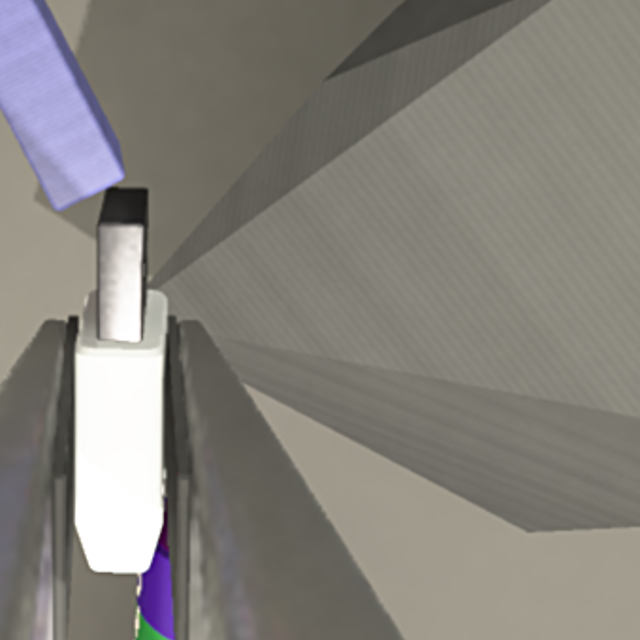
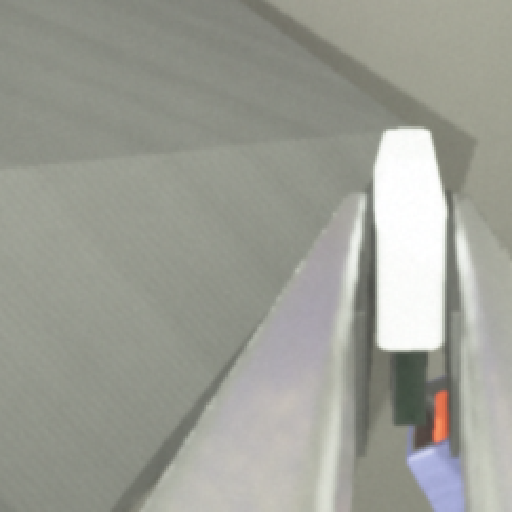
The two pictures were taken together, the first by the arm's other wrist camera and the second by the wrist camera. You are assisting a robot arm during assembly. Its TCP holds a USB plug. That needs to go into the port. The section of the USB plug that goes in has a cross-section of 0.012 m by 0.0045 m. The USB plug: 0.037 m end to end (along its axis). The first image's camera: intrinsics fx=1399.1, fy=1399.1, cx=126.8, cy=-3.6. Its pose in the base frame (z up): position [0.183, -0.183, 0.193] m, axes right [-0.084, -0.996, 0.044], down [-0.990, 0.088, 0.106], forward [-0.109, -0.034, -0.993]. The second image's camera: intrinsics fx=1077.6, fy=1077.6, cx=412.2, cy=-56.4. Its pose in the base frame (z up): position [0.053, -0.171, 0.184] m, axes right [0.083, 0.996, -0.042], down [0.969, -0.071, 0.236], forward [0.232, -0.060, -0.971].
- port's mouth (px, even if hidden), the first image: (90, 177)
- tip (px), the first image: (123, 204)
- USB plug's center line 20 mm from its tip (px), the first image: (122, 391)
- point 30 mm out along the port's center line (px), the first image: (223, 431)
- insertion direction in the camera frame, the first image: [-0.45, -0.88, -0.11]
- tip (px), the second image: (407, 399)
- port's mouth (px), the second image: (431, 412)
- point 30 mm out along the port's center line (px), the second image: (329, 234)
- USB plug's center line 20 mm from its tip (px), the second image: (408, 262)
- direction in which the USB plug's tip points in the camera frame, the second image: [-0.01, 0.99, 0.17]
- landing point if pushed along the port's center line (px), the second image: (420, 421)
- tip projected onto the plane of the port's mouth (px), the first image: (106, 171)

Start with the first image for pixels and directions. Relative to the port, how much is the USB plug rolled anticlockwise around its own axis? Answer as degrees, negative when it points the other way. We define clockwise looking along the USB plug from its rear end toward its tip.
7

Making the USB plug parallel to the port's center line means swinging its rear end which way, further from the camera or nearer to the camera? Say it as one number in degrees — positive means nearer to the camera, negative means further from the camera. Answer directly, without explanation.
7

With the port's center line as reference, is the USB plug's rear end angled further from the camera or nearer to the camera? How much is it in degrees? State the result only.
7 degrees further

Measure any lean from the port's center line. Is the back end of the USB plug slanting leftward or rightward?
It slants leftward.

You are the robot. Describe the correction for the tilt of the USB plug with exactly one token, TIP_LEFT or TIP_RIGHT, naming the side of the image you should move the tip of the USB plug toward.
TIP_LEFT

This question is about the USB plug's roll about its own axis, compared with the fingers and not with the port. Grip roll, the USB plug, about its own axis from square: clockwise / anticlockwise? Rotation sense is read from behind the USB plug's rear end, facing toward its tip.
anticlockwise
